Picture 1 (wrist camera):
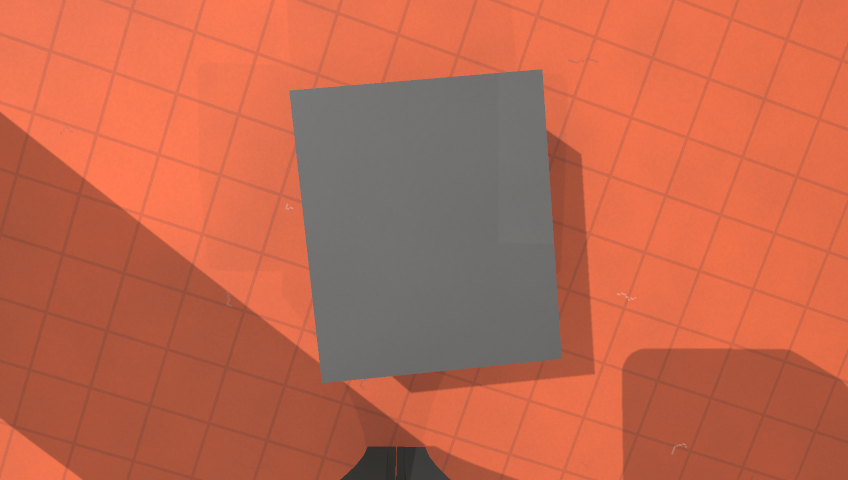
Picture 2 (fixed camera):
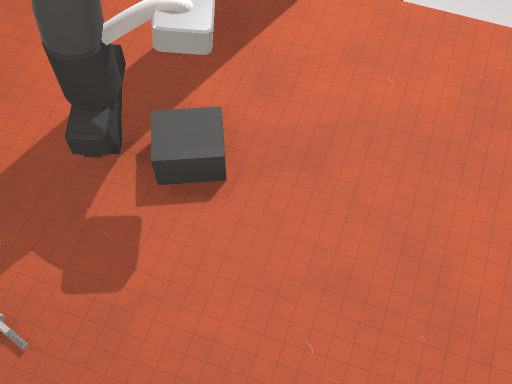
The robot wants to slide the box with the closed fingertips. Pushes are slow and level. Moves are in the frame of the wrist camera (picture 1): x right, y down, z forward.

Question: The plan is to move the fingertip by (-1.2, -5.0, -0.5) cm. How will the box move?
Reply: It slides, and turns clockwise by about 15° (seen from above).
